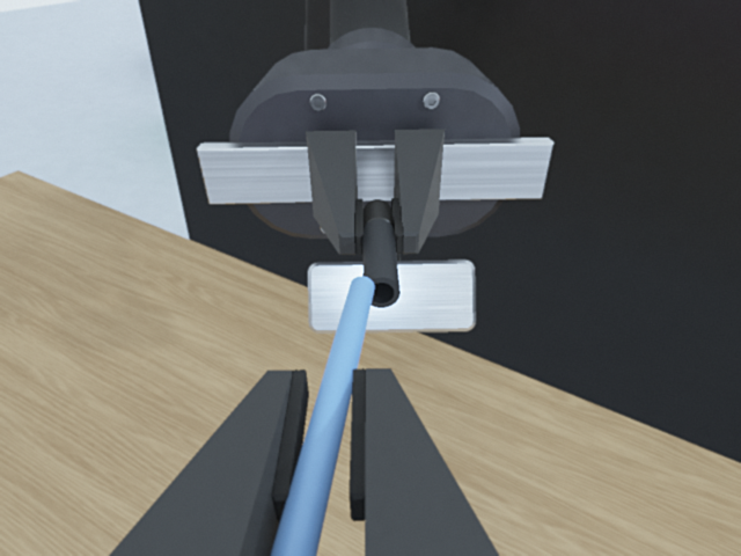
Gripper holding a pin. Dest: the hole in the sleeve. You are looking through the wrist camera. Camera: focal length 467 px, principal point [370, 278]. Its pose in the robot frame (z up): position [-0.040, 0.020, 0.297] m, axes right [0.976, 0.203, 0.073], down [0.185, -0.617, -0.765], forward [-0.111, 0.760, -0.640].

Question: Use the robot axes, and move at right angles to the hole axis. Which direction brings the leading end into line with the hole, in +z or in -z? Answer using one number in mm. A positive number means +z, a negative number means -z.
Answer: -4.1
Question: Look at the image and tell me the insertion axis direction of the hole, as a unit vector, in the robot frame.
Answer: [-0.21, 0.97, -0.10]
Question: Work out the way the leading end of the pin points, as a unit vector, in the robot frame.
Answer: [-0.07, 0.99, -0.08]
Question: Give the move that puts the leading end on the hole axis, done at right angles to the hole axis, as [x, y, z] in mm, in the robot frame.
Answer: [4.1, 0.5, -4.1]
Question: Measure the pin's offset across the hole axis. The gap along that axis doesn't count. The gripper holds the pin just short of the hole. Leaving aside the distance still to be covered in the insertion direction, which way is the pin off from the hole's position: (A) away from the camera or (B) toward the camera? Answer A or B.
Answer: B
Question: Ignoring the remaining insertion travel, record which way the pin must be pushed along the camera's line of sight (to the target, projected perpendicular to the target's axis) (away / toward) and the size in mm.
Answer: Away, 4.5 mm
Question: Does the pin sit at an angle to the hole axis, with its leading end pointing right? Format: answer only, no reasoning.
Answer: Yes
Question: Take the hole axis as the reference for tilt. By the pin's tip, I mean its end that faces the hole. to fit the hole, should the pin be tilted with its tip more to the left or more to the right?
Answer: left
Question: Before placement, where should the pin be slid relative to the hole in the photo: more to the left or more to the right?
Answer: It should be slid more to the right.
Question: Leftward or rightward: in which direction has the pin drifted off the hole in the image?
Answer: Leftward
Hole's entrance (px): [381, 293]
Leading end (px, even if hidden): [362, 284]
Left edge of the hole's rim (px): [368, 293]
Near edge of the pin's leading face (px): [362, 276]
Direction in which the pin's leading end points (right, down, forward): [0.13, -0.56, 0.82]
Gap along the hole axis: 3.2 mm
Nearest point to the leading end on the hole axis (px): [381, 302]
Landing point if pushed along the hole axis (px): [362, 275]
